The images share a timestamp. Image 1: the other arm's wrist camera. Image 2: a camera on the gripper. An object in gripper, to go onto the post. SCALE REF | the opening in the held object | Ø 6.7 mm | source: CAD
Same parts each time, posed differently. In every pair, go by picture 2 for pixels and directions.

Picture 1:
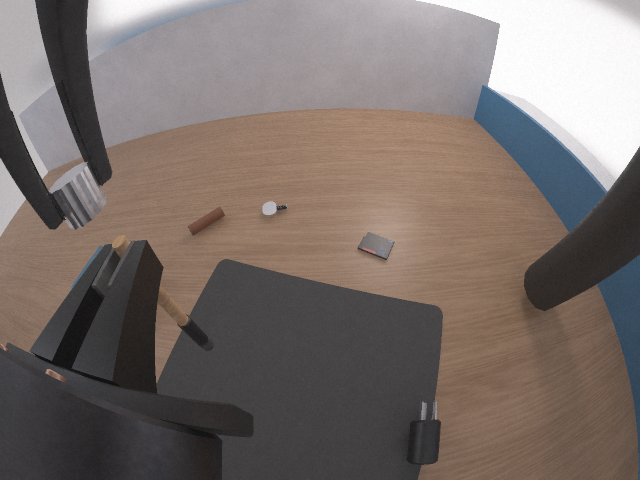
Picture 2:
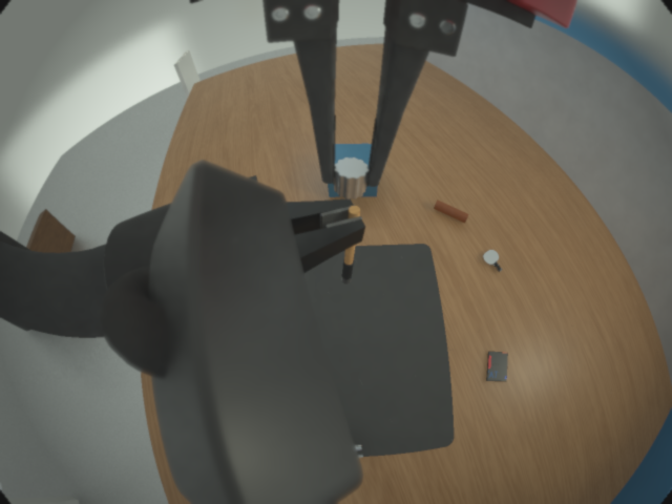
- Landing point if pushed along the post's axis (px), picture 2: (348, 209)

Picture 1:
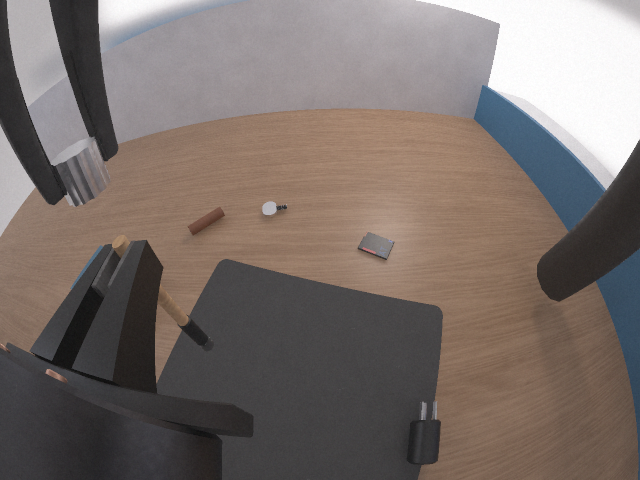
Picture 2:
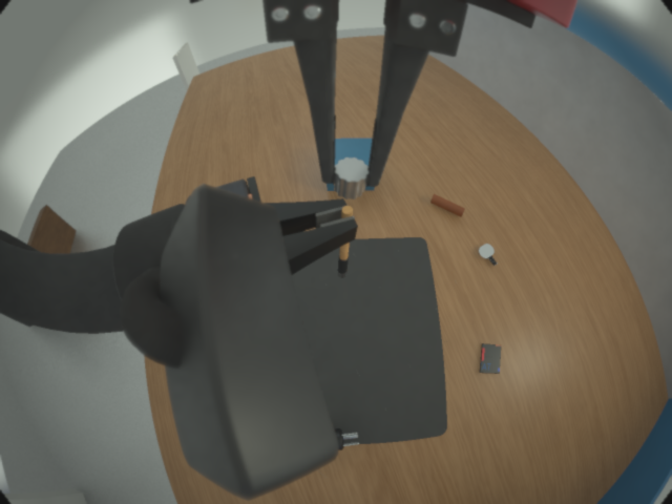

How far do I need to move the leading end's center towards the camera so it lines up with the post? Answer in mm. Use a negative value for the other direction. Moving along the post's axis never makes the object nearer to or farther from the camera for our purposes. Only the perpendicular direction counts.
-3.7
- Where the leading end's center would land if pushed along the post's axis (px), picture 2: (347, 214)

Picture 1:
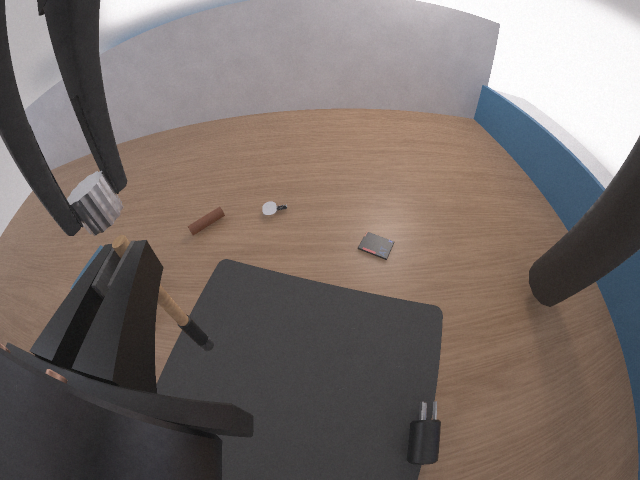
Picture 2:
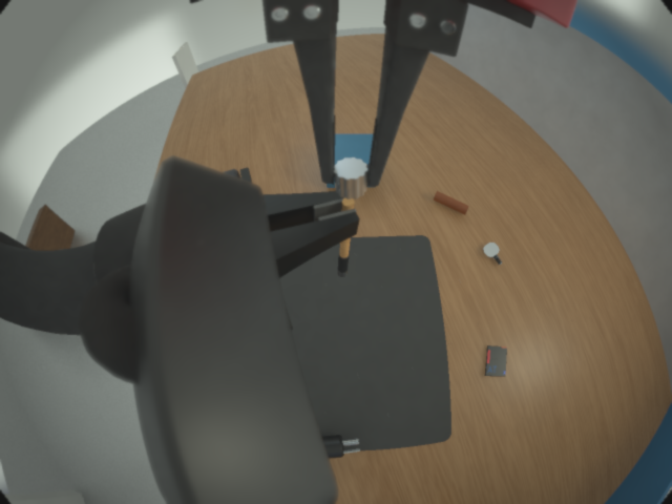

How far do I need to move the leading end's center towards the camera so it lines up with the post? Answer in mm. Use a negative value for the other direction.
0.7
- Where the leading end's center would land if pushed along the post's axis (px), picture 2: (350, 201)

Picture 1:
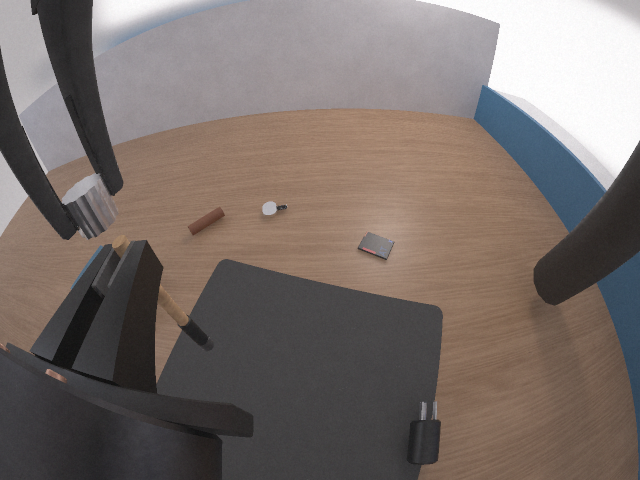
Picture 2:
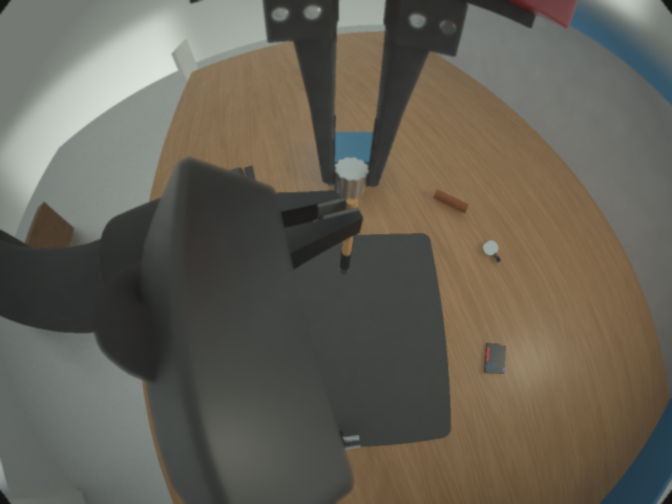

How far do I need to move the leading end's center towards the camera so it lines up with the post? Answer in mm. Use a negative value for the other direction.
-1.1
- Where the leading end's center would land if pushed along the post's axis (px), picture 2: (348, 201)
